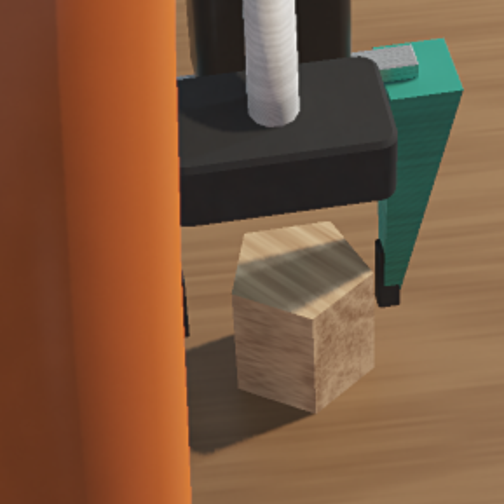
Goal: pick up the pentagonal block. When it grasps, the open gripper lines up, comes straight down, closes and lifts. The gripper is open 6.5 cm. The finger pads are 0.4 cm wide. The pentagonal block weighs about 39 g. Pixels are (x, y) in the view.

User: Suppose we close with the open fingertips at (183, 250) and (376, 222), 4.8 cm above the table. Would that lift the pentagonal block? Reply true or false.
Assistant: false
